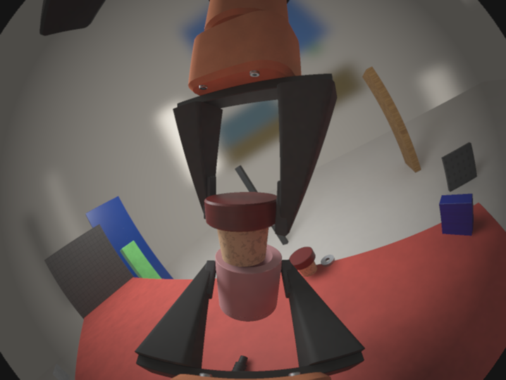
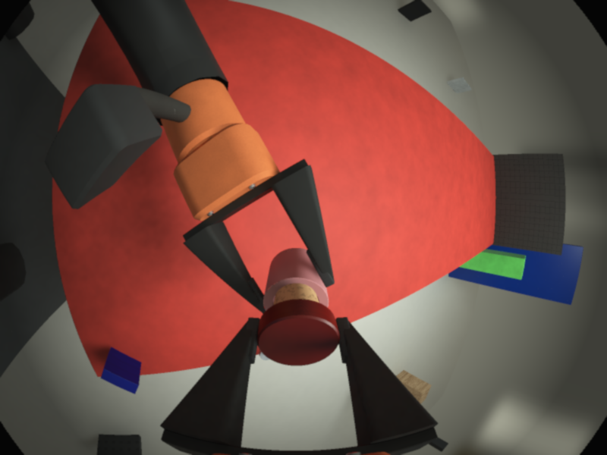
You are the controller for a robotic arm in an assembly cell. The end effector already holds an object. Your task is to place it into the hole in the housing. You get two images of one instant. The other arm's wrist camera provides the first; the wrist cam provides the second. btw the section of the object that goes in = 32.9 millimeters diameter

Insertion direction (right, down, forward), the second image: [-0.02, -0.38, 0.92]
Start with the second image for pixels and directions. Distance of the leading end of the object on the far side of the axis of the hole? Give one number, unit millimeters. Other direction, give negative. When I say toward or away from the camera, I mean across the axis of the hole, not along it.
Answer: -6
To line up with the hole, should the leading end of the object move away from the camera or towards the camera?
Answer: Away
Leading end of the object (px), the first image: (243, 255)
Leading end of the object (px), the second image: (295, 300)
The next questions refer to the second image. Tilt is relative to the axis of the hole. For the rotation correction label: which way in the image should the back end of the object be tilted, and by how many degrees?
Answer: Left, 2°
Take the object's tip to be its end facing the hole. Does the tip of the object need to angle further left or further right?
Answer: Further right
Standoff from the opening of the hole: 2 mm
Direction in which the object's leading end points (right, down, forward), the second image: [-0.06, -0.38, 0.92]
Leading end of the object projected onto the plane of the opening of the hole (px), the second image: (295, 297)
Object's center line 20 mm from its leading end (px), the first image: (242, 227)
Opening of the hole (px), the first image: (248, 254)
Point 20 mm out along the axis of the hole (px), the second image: (295, 324)
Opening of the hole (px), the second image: (295, 304)
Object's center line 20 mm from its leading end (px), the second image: (297, 320)
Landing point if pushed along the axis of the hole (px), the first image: (243, 258)
